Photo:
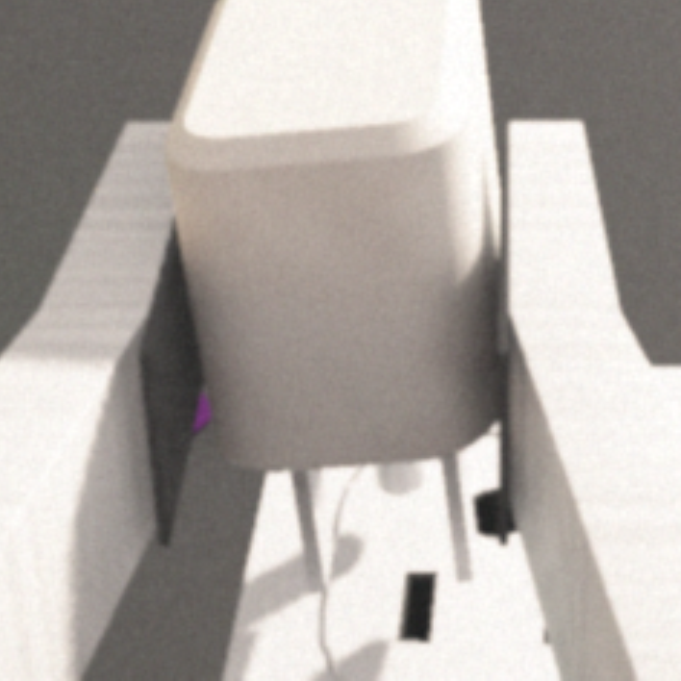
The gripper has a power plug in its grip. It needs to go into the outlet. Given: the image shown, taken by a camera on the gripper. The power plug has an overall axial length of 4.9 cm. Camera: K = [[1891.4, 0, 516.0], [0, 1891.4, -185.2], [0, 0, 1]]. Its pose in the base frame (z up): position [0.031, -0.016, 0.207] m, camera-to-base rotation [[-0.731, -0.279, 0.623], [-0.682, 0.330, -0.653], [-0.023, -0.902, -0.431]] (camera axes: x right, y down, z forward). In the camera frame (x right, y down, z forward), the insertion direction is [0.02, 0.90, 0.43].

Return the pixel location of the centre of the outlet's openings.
(492, 562)
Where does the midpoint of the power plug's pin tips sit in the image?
(398, 525)
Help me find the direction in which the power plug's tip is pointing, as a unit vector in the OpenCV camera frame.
[0.10, 0.94, 0.32]
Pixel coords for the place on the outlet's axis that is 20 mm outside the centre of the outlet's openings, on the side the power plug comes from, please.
(485, 392)
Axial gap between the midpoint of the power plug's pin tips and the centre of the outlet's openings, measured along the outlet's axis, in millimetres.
4.5 mm
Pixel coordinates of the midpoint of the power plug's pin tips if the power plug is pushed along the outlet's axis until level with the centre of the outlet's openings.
(400, 562)
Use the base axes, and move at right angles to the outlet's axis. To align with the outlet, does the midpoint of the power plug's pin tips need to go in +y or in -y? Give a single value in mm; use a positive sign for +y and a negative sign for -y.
-5.6
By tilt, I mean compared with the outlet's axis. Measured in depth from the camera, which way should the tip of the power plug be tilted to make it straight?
Away from the camera
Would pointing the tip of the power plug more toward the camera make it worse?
Yes
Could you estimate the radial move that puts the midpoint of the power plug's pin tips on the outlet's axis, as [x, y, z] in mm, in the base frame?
[-6.2, -5.6, 0.0]
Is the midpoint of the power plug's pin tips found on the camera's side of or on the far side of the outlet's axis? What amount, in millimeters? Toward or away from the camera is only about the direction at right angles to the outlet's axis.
Far side, 0.8 mm
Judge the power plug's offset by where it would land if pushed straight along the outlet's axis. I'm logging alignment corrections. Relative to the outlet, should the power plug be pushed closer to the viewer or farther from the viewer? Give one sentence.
It should be pushed closer to the viewer.
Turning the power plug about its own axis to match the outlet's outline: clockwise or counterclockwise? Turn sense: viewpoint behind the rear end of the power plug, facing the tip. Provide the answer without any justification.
Clockwise
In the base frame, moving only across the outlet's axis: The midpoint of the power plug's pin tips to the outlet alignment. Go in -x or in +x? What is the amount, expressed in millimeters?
-x, 6.2 mm
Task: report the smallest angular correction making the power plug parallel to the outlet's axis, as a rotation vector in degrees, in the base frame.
[-2, -8, 0]
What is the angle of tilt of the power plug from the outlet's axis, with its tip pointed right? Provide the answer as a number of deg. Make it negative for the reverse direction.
4
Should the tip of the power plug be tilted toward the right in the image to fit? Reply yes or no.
no
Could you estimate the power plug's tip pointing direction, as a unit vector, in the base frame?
[-0.13, 0.03, -0.99]
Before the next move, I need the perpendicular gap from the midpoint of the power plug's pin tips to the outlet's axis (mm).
8.4 mm
